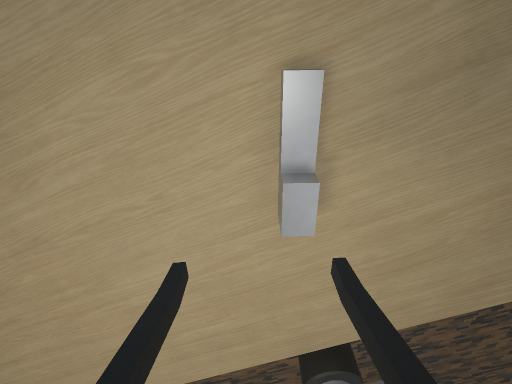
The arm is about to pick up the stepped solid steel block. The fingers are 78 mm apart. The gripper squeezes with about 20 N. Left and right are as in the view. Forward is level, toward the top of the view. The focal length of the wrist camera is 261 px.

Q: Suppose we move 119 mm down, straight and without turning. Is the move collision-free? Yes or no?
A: No
